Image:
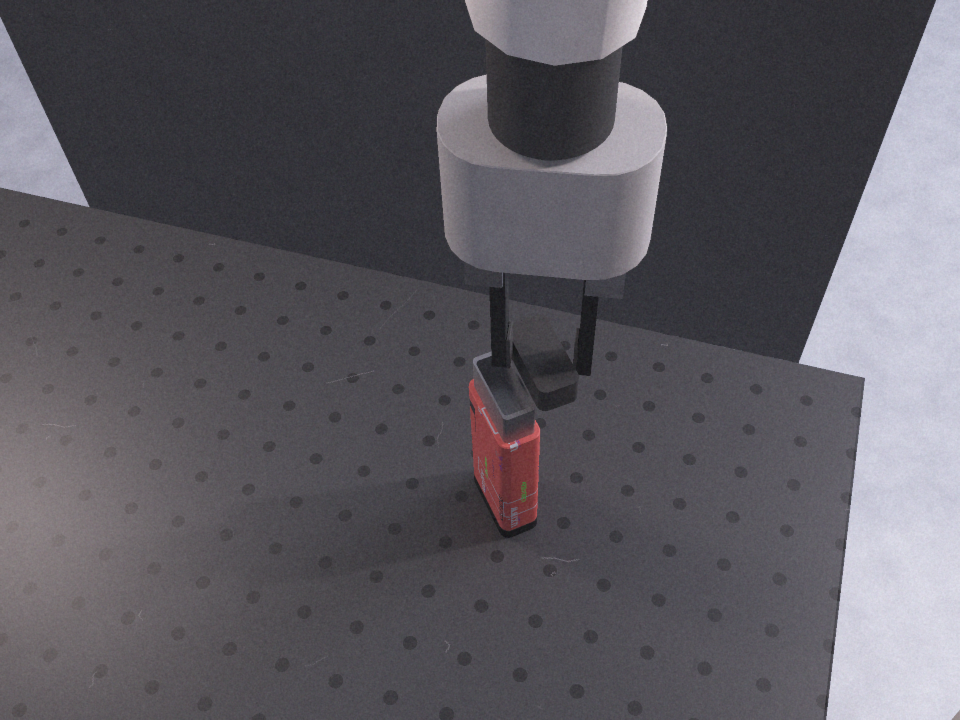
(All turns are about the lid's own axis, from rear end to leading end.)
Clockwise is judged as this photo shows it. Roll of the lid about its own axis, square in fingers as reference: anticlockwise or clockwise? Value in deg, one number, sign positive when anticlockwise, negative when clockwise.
30
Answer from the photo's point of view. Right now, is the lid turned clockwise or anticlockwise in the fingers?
anticlockwise
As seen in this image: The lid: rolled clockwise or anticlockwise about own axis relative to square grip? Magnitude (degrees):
anticlockwise, 30°
